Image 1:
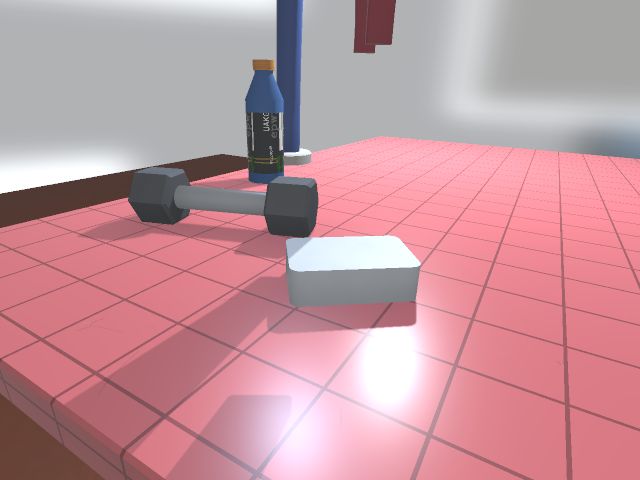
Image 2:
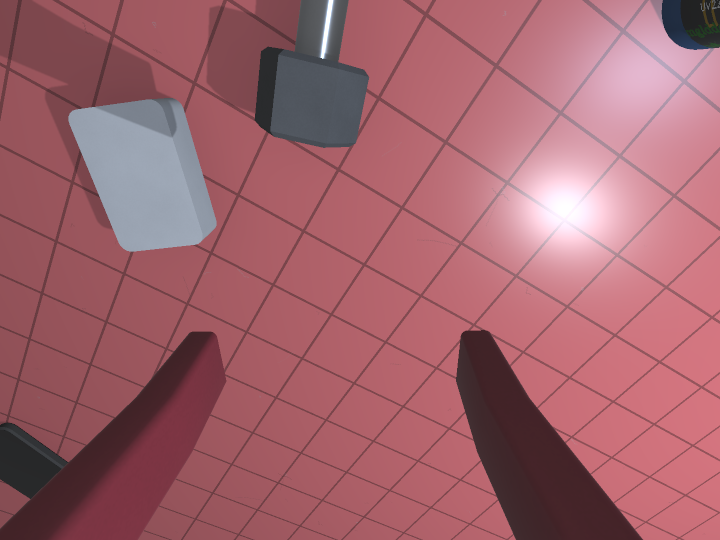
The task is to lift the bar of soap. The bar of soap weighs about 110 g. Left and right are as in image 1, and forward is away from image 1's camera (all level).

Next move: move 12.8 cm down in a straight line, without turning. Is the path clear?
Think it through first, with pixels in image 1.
Path of the gripper's tip: (370, 49) to (361, 186)
Height above the table: 17.0 cm to 4.2 cm
Nothing is in the way.
Answer: Yes.
